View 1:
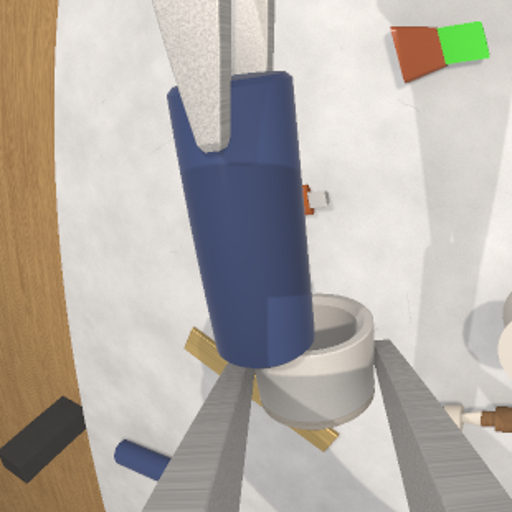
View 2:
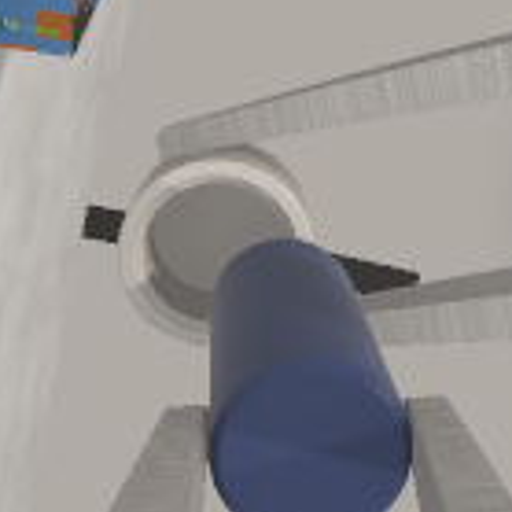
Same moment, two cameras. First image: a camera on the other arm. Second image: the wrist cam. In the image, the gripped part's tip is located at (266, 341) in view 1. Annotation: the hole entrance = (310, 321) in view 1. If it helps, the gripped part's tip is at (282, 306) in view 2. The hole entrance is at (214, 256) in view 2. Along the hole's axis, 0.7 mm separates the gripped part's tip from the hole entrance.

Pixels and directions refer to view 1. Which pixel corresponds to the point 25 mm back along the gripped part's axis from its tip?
(253, 262)
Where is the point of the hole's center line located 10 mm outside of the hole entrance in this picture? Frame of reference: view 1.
(307, 291)
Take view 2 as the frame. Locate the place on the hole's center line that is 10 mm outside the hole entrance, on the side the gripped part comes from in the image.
(212, 270)
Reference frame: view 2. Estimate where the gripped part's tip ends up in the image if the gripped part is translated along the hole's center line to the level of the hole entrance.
(282, 305)
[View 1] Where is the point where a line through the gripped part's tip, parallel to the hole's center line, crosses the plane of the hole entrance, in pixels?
(266, 343)
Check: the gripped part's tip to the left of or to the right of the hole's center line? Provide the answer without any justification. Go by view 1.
Left
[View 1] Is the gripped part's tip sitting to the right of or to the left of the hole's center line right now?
Left
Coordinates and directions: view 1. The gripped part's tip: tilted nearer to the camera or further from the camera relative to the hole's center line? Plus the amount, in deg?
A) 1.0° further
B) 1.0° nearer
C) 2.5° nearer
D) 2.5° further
D
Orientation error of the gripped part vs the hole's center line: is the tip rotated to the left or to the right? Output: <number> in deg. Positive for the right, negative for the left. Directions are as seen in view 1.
-0.3
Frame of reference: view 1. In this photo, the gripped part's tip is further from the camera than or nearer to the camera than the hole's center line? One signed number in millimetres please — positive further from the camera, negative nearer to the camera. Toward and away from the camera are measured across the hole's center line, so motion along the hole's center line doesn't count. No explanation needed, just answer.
-9.5
